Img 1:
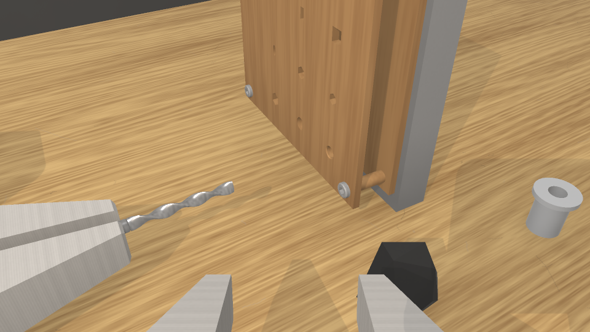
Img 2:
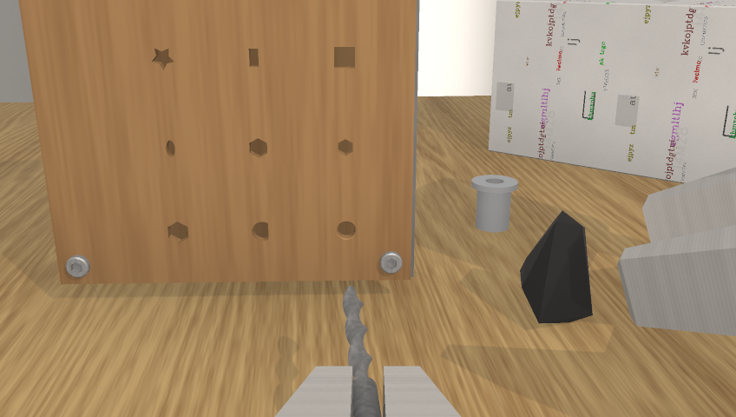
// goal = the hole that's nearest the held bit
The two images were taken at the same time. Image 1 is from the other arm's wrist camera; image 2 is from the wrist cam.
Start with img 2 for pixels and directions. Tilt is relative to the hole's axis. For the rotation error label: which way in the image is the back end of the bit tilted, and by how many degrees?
Right, 3°
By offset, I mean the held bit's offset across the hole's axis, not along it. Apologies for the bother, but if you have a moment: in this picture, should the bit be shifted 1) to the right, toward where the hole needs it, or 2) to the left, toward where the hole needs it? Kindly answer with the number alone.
2
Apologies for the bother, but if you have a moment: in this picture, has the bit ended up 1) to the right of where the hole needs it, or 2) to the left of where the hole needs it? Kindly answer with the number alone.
1
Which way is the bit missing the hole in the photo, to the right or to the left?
It's missing it to the right.
